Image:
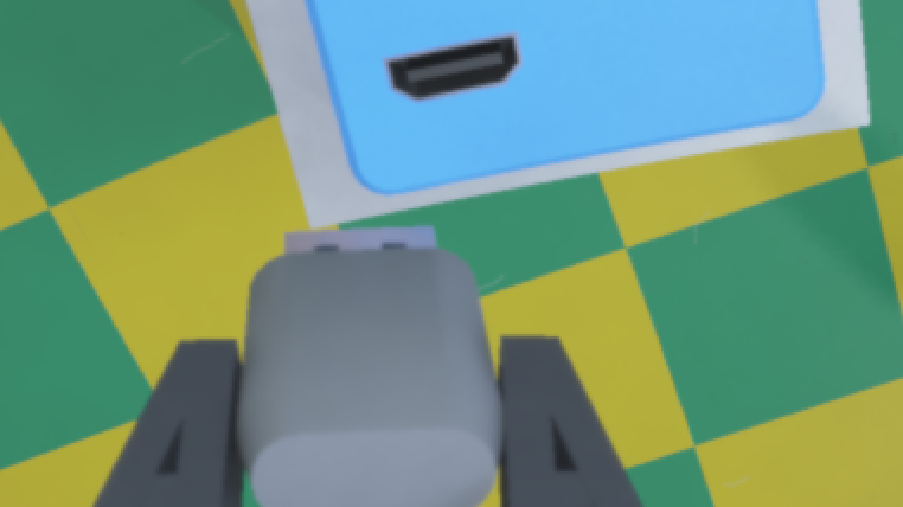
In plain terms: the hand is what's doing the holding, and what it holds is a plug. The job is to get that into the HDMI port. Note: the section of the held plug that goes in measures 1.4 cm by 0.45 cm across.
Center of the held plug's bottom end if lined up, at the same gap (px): (465, 190)
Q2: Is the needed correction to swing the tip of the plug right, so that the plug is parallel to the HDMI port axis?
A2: Yes
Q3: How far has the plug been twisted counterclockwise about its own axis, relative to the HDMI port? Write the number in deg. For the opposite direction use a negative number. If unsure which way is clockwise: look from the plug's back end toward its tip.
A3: -12.1
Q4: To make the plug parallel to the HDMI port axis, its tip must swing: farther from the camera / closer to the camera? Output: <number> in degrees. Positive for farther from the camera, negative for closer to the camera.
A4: 0.0
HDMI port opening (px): (455, 69)
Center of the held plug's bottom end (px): (359, 249)
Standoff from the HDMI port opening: 35 mm
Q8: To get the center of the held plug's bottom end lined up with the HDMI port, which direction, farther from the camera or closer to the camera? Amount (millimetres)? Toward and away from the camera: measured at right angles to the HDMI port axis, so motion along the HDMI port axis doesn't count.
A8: Closer, 6 mm
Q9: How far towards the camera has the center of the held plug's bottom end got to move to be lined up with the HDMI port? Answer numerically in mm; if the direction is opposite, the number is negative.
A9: 6
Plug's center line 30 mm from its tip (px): (370, 421)
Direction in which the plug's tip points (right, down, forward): [-0.06, -0.57, 0.82]
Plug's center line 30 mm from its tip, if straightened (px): (346, 422)
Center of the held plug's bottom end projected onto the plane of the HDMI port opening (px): (370, 117)
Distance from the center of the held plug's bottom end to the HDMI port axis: 12 mm
